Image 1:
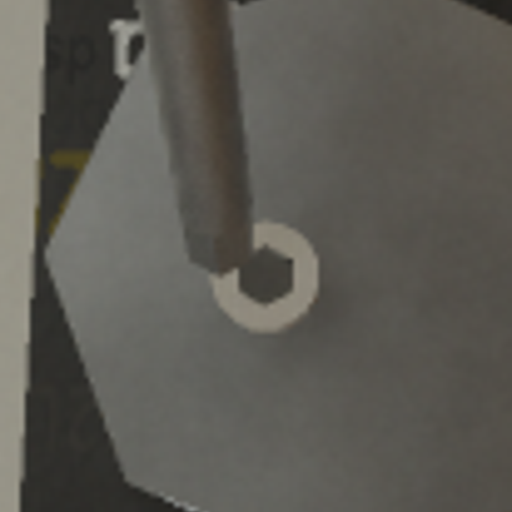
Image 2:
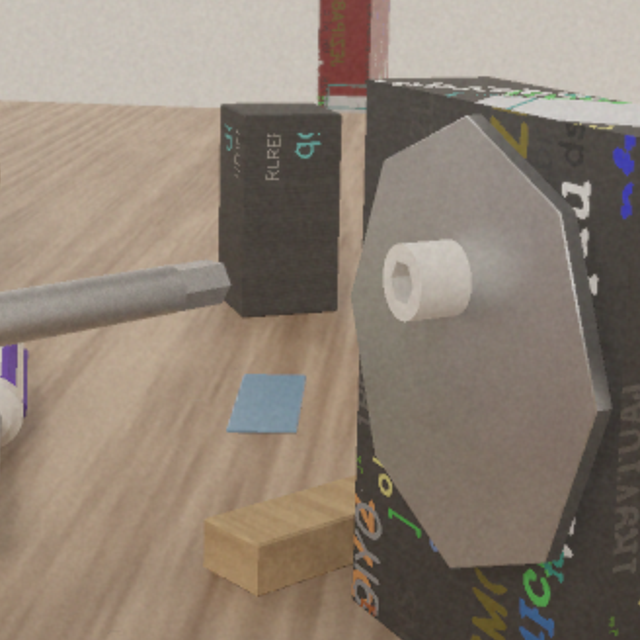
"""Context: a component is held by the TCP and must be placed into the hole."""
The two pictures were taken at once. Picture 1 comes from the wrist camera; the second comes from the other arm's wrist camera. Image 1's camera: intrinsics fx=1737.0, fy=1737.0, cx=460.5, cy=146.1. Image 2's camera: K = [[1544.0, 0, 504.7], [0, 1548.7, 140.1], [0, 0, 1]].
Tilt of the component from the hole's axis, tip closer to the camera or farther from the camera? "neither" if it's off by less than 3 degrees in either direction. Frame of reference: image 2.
farther

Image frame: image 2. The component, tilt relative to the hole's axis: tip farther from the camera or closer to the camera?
farther

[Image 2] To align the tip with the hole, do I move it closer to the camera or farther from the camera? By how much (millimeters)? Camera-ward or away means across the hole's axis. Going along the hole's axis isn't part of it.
farther, 0.9 mm

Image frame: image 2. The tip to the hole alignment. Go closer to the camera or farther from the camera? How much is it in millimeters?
farther, 0.9 mm

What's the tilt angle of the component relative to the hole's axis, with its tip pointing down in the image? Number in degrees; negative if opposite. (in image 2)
-4

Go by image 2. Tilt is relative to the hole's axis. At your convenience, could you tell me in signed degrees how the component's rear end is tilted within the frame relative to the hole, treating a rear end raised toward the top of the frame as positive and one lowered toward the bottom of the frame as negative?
-4°

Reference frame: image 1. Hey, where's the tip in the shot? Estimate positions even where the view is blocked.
(222, 247)

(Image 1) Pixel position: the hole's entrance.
(265, 275)

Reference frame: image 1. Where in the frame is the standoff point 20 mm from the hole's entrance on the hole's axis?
(259, 261)

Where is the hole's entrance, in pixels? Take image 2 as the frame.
(401, 282)

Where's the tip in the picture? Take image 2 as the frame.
(216, 281)

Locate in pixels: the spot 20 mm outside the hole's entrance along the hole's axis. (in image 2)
(298, 293)

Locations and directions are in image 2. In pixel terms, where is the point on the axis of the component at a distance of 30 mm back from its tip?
(66, 307)

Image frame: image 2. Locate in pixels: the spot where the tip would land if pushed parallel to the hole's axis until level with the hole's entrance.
(402, 263)

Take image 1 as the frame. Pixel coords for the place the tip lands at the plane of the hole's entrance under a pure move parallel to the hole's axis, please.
(238, 274)
